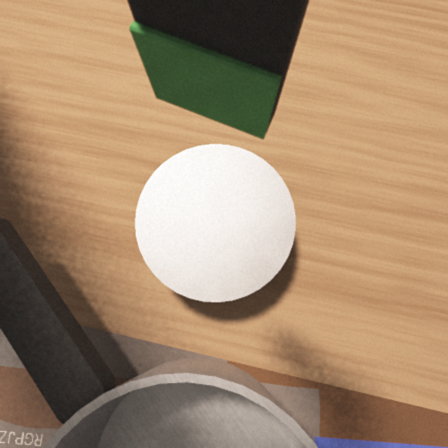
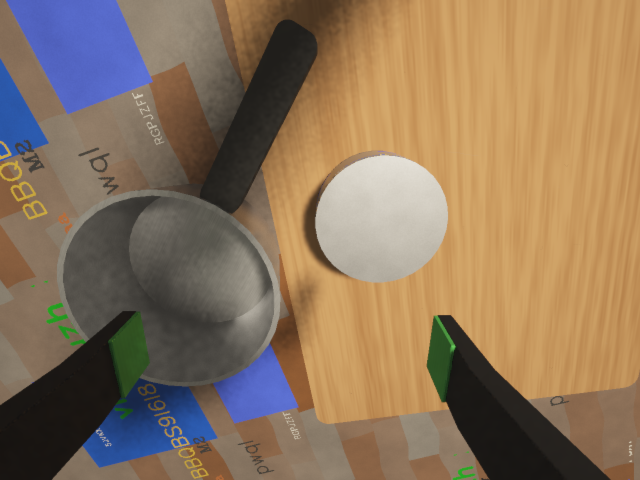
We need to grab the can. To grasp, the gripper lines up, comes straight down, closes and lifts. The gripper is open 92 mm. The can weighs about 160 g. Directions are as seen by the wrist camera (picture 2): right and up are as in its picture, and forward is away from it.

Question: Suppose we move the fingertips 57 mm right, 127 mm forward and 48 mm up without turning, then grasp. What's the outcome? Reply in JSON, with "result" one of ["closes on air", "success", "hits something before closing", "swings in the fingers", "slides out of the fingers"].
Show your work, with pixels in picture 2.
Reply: Open fingertips: (320, 215) and (452, 217)
Their height above the table: 16 mm
Way in: a finger hits the can at (319, 237).
Answer: {"result": "hits something before closing"}
